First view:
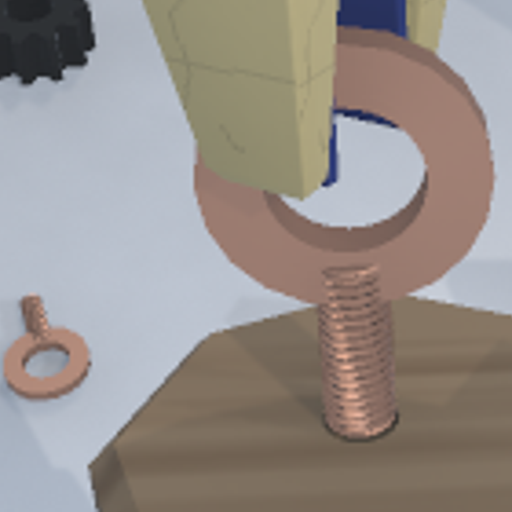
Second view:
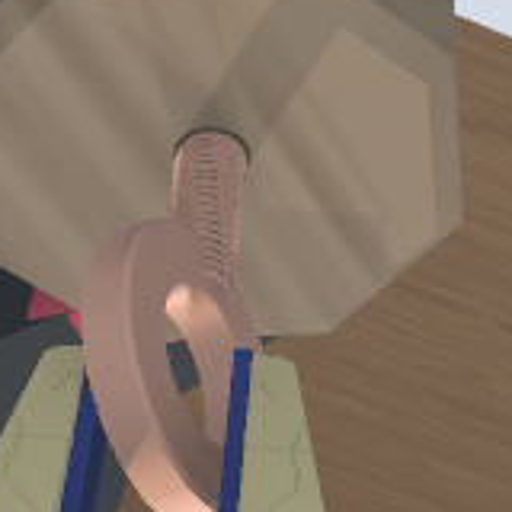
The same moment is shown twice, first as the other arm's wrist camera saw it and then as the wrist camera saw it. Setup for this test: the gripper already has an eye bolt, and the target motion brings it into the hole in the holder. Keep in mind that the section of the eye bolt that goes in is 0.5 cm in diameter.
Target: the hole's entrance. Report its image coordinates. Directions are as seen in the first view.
x=361, y=417

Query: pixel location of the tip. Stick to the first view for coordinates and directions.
x=361, y=415

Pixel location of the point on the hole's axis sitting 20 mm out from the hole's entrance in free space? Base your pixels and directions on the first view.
x=345, y=162

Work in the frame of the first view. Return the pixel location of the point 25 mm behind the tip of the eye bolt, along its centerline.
x=340, y=86

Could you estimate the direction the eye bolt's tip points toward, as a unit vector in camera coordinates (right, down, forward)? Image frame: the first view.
[0.01, 0.88, 0.48]

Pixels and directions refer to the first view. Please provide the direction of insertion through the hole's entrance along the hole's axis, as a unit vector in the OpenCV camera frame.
[0.01, 0.88, 0.48]

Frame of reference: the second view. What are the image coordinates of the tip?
x=212, y=157

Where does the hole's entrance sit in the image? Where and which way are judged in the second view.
x=212, y=156

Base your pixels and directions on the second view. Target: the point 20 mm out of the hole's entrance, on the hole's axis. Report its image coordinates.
x=184, y=379

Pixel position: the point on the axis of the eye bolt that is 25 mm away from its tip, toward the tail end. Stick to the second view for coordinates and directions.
x=176, y=447

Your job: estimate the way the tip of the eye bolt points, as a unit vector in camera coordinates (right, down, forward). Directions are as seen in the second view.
[-0.01, -0.56, 0.83]

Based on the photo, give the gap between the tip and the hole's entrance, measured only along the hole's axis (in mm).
0 mm

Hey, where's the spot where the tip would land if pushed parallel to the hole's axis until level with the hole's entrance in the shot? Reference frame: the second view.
x=212, y=156

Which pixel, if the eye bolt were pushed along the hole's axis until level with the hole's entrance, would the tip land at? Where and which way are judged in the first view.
x=361, y=417
